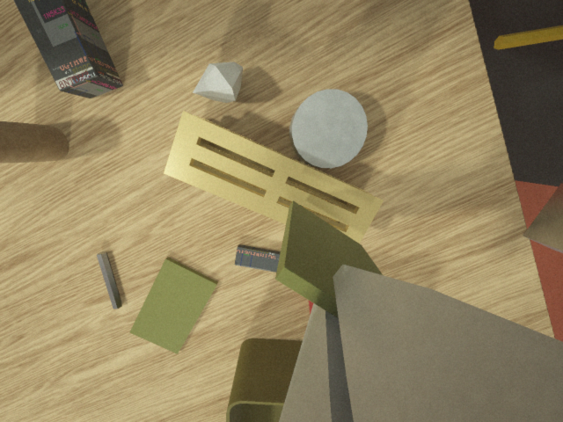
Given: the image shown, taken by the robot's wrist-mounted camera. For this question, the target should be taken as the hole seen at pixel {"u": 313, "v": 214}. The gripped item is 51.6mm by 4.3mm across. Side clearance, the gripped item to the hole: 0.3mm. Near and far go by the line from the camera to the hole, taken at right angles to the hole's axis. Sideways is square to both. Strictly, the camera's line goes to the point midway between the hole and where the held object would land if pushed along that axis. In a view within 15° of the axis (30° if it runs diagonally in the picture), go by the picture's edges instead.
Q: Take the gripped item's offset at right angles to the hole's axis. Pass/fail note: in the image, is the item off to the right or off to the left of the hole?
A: Off to the right
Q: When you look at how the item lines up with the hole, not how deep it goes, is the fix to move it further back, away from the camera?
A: No
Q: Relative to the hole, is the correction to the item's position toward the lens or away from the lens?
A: Toward the lens
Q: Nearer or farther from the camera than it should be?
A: farther
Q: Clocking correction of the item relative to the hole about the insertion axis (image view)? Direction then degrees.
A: CCW 9 deg
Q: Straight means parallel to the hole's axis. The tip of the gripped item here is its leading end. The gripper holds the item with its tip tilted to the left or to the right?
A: The tip is tilted to the right.
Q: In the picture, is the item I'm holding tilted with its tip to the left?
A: No
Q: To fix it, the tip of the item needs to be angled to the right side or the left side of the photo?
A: It needs to be angled to the left side.
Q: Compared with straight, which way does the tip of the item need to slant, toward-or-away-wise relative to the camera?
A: Toward the camera
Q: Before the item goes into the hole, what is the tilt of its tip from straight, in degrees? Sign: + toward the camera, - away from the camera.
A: -3°
